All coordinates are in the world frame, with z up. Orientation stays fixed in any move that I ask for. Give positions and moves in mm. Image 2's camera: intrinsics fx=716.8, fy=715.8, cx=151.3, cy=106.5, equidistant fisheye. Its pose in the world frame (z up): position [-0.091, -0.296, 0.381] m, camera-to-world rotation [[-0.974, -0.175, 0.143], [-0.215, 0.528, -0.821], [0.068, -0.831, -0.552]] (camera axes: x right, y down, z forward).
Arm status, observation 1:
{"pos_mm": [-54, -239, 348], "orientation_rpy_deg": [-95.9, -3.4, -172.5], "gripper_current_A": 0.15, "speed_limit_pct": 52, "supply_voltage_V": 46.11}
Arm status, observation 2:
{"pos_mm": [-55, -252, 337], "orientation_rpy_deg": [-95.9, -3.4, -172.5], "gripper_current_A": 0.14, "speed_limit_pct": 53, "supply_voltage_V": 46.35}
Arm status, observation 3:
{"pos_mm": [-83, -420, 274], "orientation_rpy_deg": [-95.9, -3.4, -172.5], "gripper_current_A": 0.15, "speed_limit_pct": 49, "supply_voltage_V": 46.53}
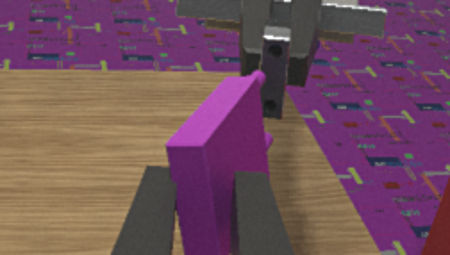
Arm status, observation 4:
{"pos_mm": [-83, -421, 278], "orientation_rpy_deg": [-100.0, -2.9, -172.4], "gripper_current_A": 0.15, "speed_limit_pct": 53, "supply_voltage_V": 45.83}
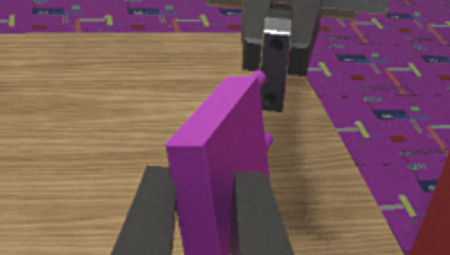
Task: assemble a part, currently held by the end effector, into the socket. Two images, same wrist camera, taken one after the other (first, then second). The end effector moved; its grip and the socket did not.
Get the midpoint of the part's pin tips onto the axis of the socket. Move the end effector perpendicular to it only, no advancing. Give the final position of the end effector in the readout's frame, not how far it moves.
[-85, -421, 279]
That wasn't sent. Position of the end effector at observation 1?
[-54, -239, 348]
